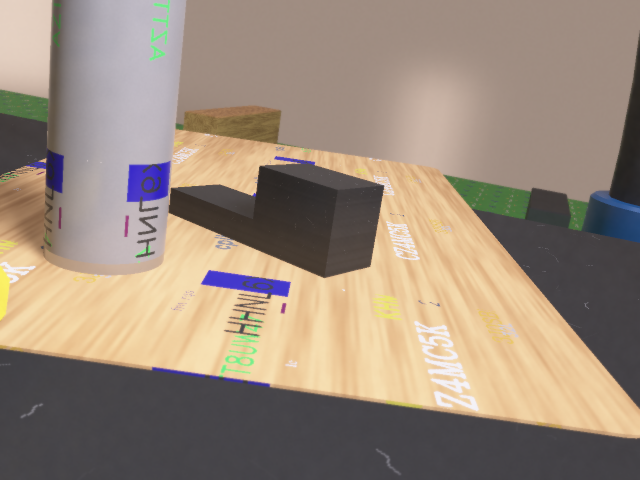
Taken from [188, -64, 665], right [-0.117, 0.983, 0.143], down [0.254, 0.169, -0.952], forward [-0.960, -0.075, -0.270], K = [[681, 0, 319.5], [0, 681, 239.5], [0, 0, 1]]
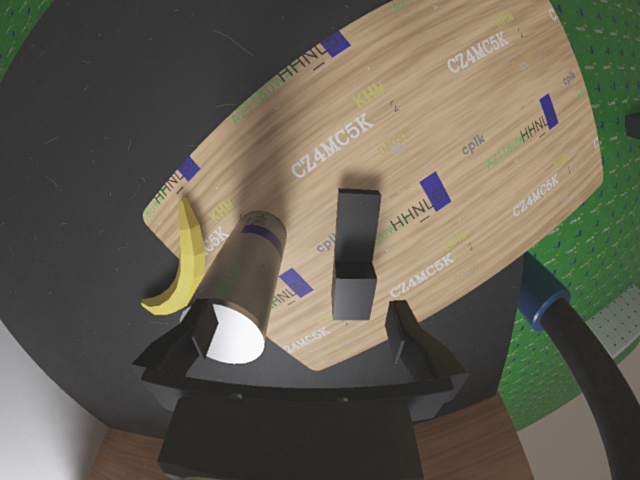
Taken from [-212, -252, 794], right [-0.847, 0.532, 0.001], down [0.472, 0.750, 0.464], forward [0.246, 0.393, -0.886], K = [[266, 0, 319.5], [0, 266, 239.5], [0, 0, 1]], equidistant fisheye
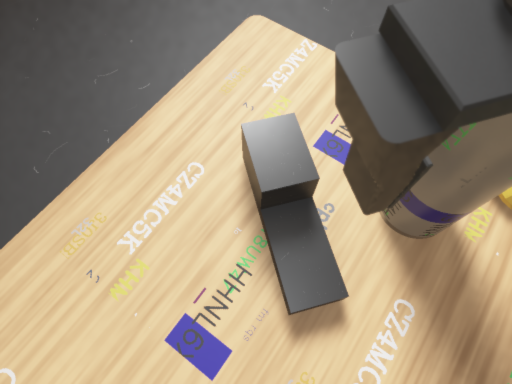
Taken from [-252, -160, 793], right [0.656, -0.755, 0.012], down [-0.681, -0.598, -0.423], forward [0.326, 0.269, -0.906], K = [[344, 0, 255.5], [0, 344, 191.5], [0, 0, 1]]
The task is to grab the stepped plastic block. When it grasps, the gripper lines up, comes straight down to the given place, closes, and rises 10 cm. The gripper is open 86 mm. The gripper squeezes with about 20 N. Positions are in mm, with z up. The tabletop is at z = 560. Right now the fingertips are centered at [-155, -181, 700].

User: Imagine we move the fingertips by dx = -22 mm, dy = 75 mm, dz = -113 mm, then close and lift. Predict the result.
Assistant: It's held firmly, and lifts cleanly.

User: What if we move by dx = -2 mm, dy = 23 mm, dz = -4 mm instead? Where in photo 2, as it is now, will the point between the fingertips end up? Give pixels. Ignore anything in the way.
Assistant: [326, 333]

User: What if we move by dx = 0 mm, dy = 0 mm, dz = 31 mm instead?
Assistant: [294, 366]
